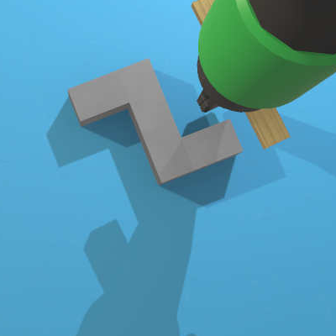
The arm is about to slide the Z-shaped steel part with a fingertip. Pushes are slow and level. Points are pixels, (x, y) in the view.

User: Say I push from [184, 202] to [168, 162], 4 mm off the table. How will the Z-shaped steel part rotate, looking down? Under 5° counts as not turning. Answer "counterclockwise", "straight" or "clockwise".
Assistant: straight
